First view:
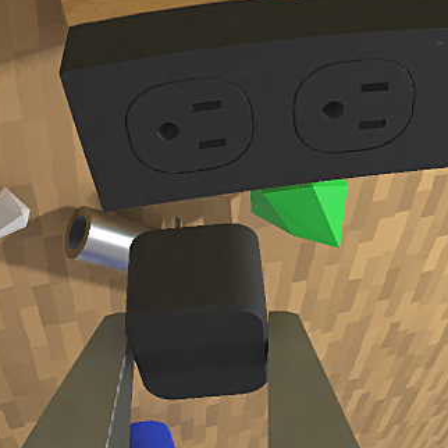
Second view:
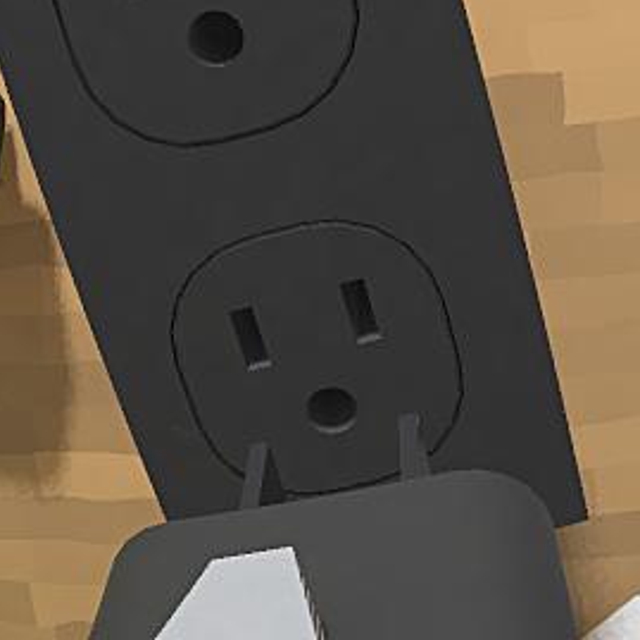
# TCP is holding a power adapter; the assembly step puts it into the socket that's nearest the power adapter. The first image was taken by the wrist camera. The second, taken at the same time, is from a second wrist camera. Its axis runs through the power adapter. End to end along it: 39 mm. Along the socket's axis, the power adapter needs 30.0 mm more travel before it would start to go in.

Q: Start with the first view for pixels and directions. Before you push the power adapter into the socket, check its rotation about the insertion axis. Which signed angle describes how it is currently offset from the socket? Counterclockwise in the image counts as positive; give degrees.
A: -2°
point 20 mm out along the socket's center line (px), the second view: [310, 455]
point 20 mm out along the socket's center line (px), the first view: [194, 178]
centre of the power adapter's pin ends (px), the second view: [355, 504]
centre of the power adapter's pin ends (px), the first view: [197, 220]
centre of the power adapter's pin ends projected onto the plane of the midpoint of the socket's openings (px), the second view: [356, 360]
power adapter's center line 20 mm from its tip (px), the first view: [199, 285]

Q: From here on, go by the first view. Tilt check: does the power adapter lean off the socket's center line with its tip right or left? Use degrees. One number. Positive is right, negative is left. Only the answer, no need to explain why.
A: 2
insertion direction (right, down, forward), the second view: [0.04, -0.19, 0.98]
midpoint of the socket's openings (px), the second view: [317, 365]
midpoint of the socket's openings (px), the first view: [190, 128]

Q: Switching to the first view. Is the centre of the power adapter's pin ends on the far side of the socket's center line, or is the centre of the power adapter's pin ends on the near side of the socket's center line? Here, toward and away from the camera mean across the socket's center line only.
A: far side

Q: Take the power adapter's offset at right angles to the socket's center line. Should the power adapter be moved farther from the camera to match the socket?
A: No
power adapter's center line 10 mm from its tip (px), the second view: [353, 575]

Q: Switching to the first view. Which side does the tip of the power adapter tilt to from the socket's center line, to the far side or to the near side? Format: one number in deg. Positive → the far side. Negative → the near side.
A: 1
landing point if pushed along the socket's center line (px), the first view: [190, 141]
